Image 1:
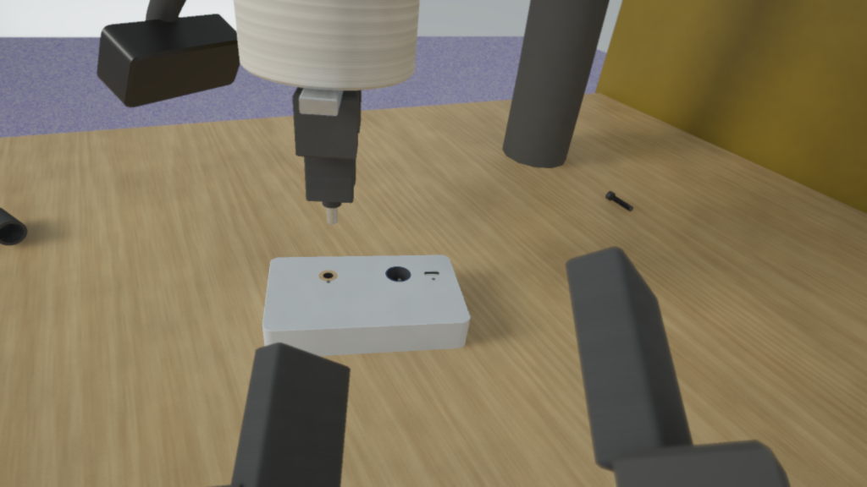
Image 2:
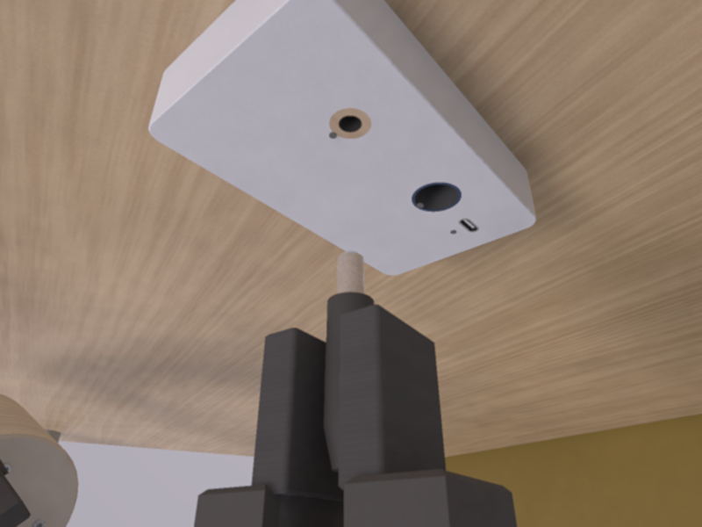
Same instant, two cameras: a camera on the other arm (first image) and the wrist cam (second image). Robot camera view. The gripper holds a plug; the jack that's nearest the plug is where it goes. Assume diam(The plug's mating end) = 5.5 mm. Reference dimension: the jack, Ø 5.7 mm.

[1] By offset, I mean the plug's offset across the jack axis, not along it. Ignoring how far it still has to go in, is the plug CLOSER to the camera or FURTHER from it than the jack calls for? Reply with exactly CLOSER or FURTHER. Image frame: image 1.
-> CLOSER
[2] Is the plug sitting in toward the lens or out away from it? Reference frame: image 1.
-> in
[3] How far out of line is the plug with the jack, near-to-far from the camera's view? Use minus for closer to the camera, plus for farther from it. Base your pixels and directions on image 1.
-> -1.3 mm
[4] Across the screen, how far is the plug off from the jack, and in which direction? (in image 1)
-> 2.2 mm to the right
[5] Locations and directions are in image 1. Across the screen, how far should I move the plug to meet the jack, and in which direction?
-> 2.2 mm to the left
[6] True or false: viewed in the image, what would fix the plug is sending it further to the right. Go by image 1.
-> False
